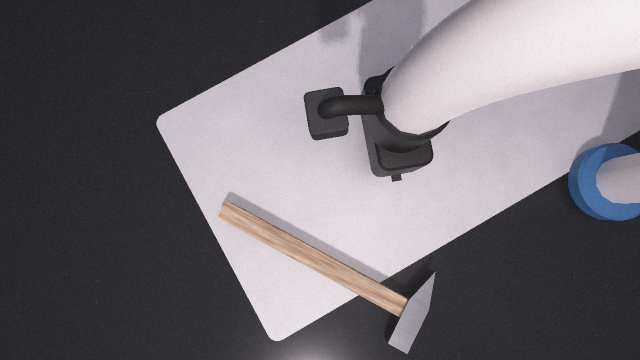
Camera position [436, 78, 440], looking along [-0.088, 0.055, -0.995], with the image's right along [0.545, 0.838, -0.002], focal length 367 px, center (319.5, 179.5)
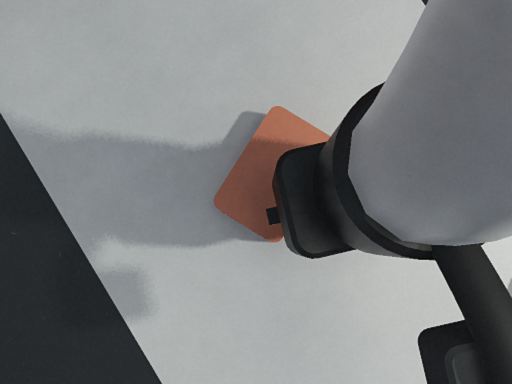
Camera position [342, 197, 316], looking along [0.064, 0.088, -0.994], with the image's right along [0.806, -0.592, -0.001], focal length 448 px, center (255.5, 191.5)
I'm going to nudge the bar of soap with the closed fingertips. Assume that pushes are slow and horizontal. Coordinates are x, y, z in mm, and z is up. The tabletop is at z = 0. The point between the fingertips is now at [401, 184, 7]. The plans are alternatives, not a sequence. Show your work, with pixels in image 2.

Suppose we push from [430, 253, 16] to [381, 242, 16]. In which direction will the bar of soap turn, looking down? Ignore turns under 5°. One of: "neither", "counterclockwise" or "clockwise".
Center of mass: [275, 175]
Path: [310, 99] to [262, 153]
Looking along the push, its line passes 16 mm right of the center of mass.
Pushing on the right turns it counterclockwise.
Answer: counterclockwise

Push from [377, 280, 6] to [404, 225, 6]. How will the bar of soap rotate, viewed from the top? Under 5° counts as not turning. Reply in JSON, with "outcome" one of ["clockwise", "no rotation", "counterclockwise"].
Center of mass: [275, 175]
Path: [226, 116] to [303, 156]
Looking along the push, its line passes 22 mm left of the center of mass.
Pushing on the left turns it clockwise.
Answer: {"outcome": "clockwise"}

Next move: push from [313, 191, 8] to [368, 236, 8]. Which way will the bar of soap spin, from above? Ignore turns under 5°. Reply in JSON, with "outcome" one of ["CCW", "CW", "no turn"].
Center of mass: [275, 175]
Path: [225, 274] to [252, 173]
Looking along the push, its line passes 16 mm left of the center of mass.
Pushing on the left turns it clockwise.
Answer: {"outcome": "CW"}

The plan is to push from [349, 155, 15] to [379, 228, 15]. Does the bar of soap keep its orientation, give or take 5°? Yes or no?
Center of mass: [275, 175]
Path: [302, 286] to [273, 172]
Looking along the push, its line passes 1 mm left of the center of mass.
The fingertip meets that side 44° from head-on, so it slides along it, and the force ends up left of the center of mass.
That turns it clockwise.
Answer: No

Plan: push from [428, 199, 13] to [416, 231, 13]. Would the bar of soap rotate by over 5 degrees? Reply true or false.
Center of mass: [275, 175]
Path: [355, 164] to [312, 138]
Looking along the push, its line passes 36 mm right of the center of mass.
Pushing on the right turns it counterclockwise.
Answer: true
